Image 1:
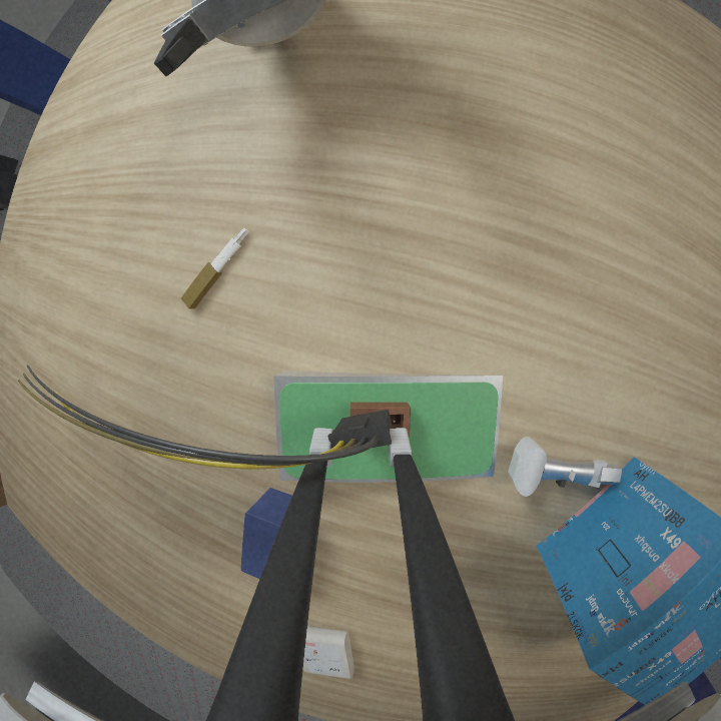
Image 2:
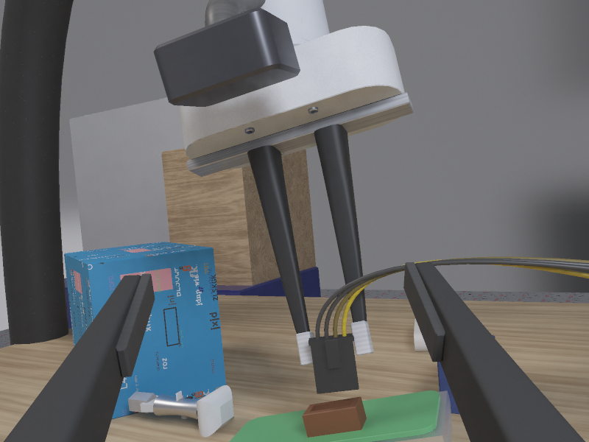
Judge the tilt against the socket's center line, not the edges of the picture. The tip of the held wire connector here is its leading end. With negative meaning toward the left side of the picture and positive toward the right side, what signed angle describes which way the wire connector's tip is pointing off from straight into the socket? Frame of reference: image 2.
-7°

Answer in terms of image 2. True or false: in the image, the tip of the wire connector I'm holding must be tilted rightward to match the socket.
True

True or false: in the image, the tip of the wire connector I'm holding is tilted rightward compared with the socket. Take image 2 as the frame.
False

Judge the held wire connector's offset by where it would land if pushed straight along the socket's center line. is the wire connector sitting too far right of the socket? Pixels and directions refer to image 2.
yes

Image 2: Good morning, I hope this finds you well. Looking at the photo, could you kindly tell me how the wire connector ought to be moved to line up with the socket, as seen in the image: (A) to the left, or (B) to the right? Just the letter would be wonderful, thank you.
A

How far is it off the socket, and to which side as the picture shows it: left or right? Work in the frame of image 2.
4.9 mm to the right

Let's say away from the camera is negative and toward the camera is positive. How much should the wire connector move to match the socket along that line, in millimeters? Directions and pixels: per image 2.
-4.7 mm

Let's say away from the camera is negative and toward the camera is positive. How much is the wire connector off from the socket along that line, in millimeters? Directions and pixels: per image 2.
+4.7 mm

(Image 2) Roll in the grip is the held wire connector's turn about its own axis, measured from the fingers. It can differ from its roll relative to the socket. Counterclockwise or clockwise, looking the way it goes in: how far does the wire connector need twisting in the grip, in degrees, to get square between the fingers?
clockwise, 13 degrees

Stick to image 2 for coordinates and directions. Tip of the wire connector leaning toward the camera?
No

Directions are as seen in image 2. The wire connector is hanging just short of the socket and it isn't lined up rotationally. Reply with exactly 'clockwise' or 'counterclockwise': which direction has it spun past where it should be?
counterclockwise

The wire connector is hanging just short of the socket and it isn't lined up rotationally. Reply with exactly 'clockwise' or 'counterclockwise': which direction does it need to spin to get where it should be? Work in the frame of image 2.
clockwise
